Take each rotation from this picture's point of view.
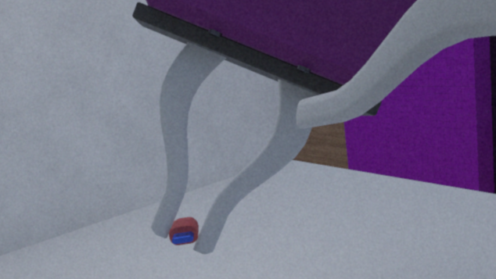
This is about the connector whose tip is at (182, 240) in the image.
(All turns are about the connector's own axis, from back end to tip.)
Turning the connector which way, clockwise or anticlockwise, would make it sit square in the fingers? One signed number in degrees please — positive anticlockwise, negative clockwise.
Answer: -31.4
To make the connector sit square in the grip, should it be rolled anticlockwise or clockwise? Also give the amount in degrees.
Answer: 31.4° clockwise
